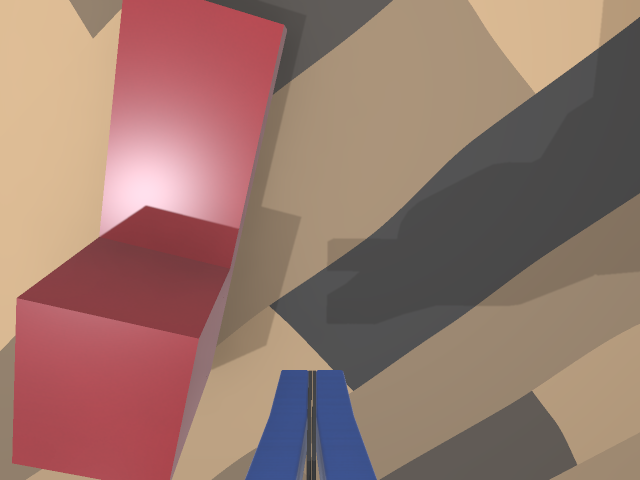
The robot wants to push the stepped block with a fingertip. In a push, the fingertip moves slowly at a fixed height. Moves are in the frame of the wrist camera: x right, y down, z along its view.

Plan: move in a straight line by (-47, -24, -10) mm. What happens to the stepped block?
It slides along with almost no turn.

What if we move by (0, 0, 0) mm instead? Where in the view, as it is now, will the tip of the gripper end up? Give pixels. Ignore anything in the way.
(312, 386)
